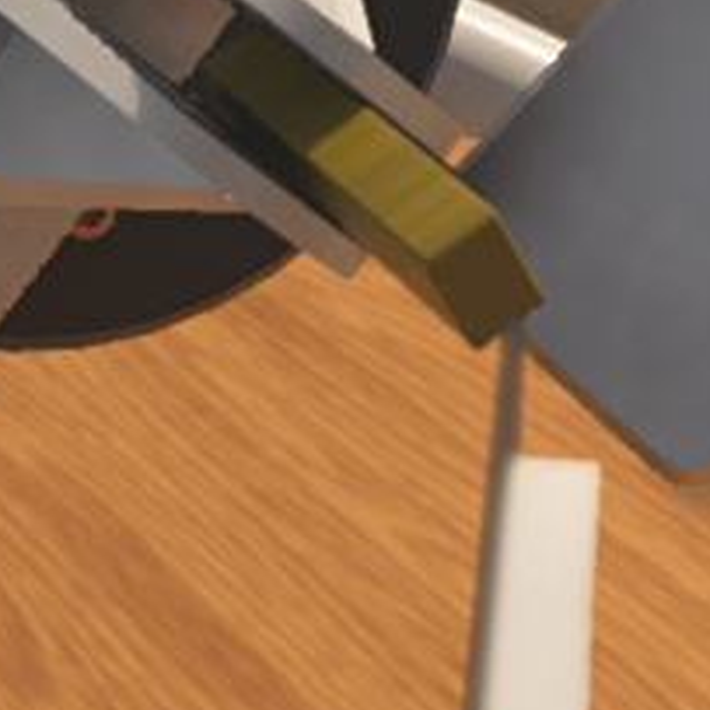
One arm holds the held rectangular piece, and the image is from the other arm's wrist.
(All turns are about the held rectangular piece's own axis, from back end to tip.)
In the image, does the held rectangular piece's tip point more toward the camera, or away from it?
Toward
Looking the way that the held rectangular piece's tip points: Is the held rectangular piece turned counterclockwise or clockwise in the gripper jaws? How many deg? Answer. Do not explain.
18 degrees counterclockwise
